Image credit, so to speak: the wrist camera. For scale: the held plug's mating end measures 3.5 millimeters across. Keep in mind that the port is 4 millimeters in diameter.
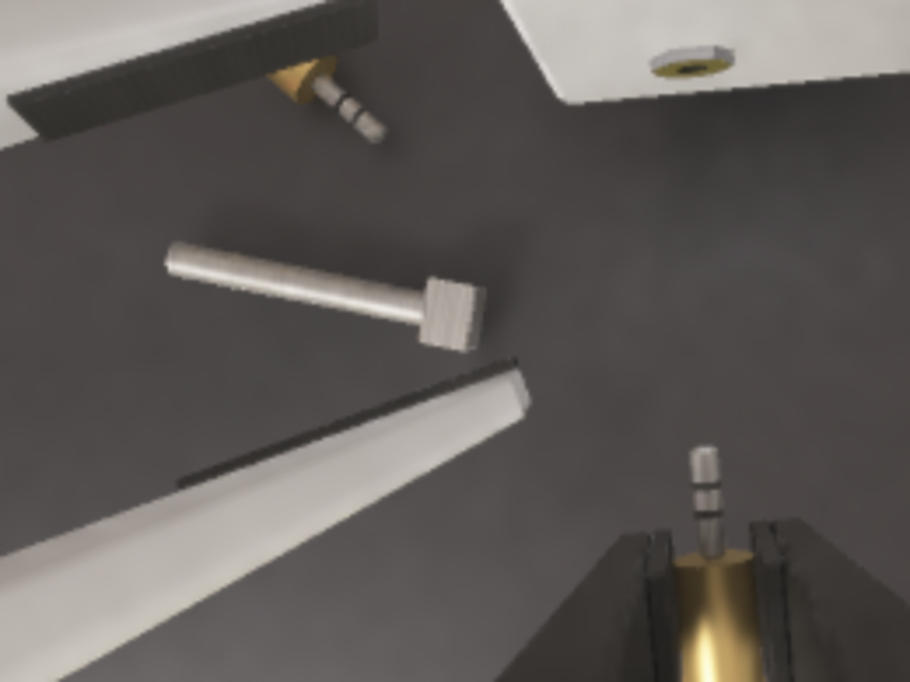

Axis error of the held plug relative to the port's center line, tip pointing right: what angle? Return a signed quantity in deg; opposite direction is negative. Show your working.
Tip at (702, 447)
20 mm back along its center line: (717, 604)
If it were straight, that would be at (714, 604)
The difference has a component of 2.6 px right
At about 7.95 px/mm, that's 2.6 / 7.95 = 0.3 mm
Its rear end leans asin(0.3 / 20) = 1° that way, so its tip points left
Final answer: -1
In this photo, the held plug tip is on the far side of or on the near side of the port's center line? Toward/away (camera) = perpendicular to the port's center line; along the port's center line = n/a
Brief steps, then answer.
Tip at (702, 447), port at (692, 68)
Gap along the axis ≈ 44.6 mm
Pushed straight in, it lands at (674, 60)
Its miss has a component of 10.0 px to the near side
Scale that way ≈ 1.9 px/mm
Offset = 10.0 / 1.9 = 5.3 mm
Final answer: Near side
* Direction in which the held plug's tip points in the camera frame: [-0.10, -0.98, -0.20]
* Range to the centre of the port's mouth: 14.9 cm
